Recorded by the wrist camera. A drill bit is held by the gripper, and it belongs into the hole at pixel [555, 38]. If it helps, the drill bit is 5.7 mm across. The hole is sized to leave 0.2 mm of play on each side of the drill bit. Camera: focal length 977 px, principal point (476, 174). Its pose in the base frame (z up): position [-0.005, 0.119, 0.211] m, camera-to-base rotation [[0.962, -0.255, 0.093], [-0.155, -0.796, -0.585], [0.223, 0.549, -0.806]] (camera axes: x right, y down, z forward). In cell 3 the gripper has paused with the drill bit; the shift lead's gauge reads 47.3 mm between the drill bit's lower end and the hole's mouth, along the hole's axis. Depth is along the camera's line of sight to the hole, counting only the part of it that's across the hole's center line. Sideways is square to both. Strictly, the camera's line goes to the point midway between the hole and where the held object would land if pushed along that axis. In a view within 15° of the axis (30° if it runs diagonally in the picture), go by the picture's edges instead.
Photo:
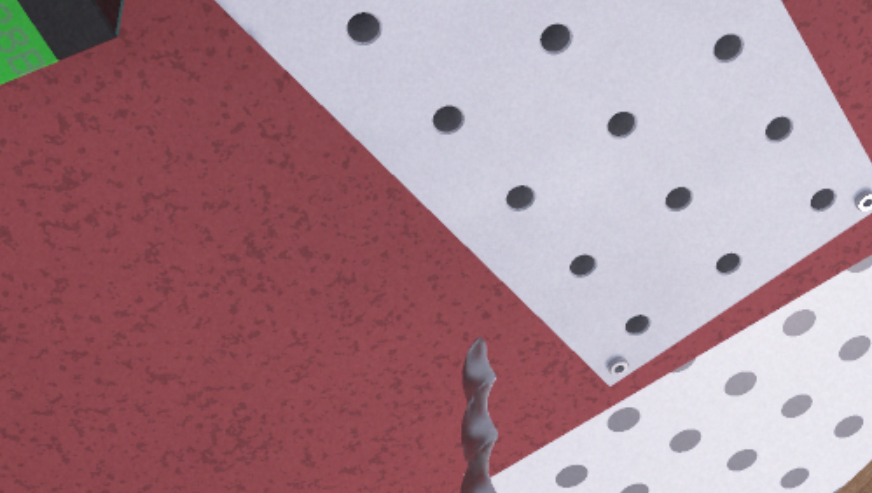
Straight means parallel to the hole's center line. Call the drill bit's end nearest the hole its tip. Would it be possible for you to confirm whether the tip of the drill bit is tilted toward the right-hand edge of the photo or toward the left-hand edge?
It is tilted toward the right-hand edge.
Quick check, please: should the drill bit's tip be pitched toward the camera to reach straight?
Yes
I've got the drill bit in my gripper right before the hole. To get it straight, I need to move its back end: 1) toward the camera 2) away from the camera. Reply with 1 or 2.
2
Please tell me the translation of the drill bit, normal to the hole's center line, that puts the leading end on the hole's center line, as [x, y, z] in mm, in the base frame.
[31.2, 28.4, 0.0]
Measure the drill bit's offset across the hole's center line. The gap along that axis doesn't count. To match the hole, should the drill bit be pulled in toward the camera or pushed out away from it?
Pulled in
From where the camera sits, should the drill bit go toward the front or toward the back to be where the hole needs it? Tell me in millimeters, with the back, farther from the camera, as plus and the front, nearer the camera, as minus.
-21 mm
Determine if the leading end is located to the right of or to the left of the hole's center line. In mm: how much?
left, 37 mm
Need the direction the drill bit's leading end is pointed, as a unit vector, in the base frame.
[0.19, -0.20, -0.96]
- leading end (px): (479, 351)
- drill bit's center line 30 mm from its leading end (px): (479, 473)
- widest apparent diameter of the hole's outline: 31 px
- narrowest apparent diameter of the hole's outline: 26 px
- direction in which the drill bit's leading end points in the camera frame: [0.00, -0.42, 0.91]
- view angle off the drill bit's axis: 35°
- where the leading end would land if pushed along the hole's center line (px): (428, 194)
